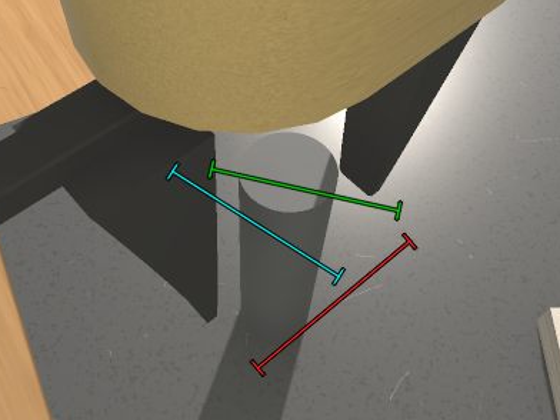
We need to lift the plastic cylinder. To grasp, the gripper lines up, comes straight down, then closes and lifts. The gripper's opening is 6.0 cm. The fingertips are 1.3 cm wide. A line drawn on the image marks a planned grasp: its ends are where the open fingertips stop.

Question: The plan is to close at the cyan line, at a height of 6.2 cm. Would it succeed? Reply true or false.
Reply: true
